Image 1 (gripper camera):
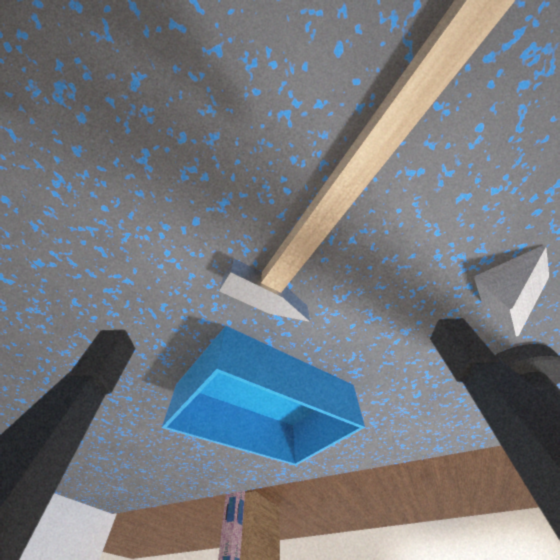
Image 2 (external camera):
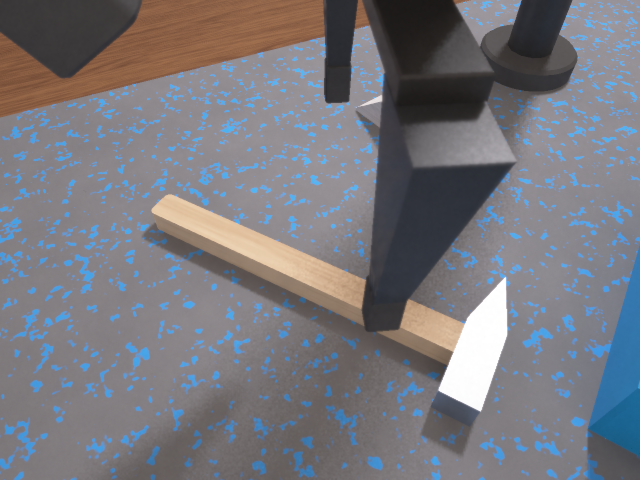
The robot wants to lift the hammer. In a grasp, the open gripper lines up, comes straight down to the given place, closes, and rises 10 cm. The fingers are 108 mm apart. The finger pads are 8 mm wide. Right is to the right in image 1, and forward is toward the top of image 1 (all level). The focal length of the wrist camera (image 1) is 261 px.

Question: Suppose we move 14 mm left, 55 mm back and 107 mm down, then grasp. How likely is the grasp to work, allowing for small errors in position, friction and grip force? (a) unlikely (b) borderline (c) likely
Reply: a

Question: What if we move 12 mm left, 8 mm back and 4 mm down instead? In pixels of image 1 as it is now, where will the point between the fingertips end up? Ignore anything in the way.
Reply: (252, 340)

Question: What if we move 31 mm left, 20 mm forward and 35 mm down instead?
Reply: (207, 240)

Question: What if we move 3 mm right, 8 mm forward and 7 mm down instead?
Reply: (291, 304)

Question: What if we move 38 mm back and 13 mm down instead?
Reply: (281, 369)

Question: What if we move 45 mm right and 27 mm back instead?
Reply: (389, 377)
